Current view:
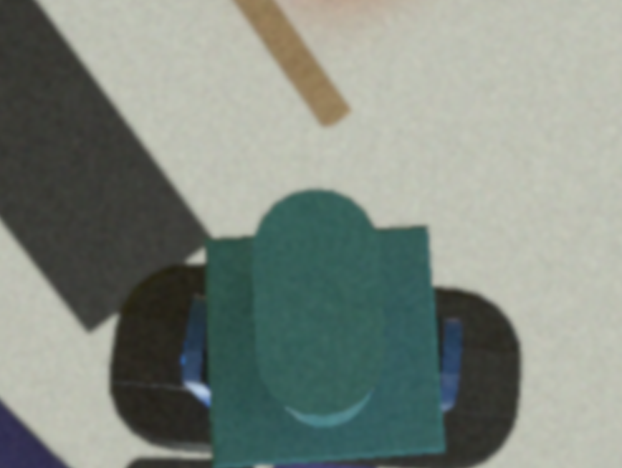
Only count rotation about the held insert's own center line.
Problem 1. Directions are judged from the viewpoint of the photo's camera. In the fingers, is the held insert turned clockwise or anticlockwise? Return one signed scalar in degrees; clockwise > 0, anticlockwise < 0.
-9

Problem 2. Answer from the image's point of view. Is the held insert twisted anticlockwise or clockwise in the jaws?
anticlockwise
